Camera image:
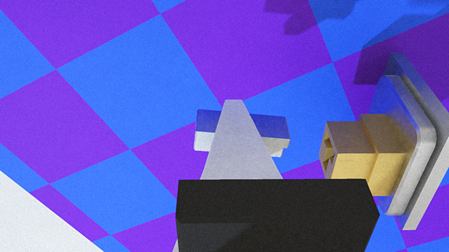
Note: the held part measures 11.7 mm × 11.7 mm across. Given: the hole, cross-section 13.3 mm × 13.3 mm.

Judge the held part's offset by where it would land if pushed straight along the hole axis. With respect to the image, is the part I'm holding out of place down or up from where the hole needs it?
up
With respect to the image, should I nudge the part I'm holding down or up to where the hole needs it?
down
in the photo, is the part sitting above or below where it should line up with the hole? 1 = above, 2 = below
1
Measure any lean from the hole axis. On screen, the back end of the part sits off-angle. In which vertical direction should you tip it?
Down
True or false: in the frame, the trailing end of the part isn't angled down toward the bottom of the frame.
True
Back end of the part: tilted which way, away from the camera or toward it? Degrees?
Toward the camera, 3.8°
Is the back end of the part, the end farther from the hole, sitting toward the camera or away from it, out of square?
Toward the camera
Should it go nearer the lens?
No
